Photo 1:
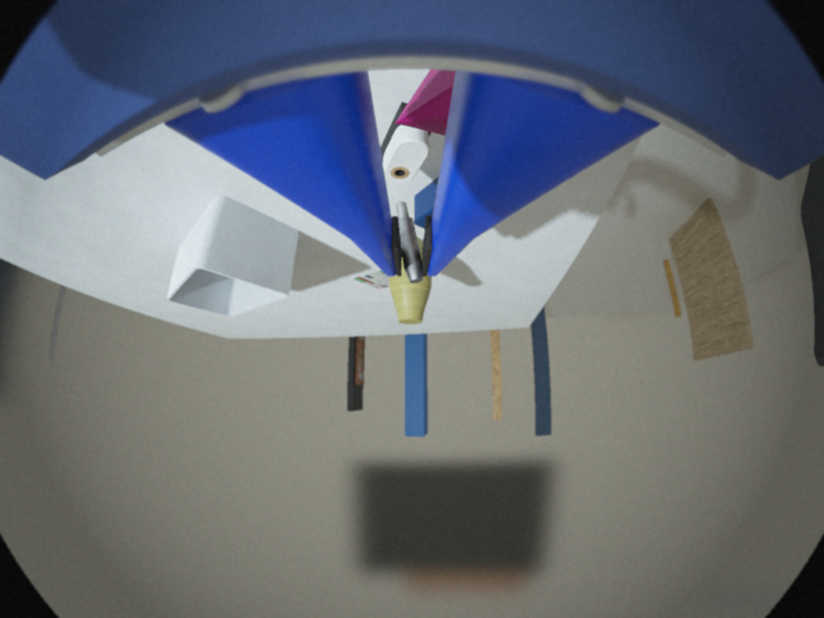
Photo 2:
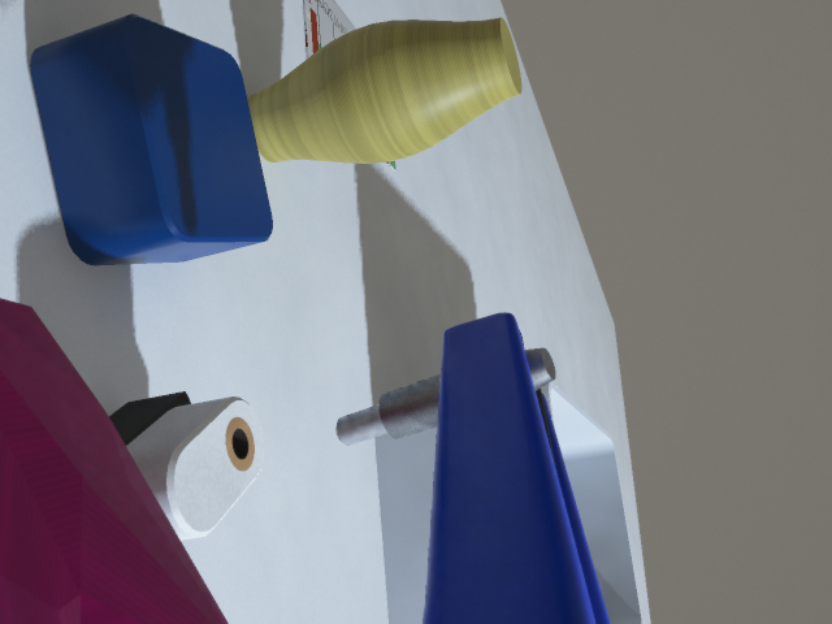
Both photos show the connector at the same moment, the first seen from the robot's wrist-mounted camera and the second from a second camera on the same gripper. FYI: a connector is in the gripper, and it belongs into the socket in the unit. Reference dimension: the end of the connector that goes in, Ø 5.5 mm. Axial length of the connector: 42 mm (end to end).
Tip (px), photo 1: (400, 203)
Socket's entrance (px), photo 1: (399, 173)
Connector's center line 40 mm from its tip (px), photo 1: (415, 276)
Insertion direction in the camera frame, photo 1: [0.00, -0.96, 0.26]
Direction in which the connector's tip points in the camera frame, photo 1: [-0.18, -0.95, 0.25]
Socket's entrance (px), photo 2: (240, 444)
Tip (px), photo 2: (341, 432)
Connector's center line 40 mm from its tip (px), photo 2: (537, 367)
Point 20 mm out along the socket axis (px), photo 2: (331, 428)
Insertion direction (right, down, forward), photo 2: [-0.93, 0.19, 0.32]
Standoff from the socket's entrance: 23.0 mm
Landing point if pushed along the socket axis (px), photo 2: (234, 450)
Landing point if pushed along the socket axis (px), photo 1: (401, 169)

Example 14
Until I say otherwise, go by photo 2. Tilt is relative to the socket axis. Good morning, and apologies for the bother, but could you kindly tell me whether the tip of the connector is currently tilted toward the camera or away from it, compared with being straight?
Away

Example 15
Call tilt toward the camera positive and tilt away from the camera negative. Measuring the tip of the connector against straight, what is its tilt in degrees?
-7°

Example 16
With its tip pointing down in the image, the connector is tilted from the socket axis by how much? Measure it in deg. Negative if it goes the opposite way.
8

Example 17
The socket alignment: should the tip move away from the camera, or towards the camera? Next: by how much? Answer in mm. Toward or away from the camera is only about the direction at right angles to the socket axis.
Away, 2.6 mm

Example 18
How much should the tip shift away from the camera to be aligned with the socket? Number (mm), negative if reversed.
2.6

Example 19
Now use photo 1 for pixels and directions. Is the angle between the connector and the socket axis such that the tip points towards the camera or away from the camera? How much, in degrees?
0°
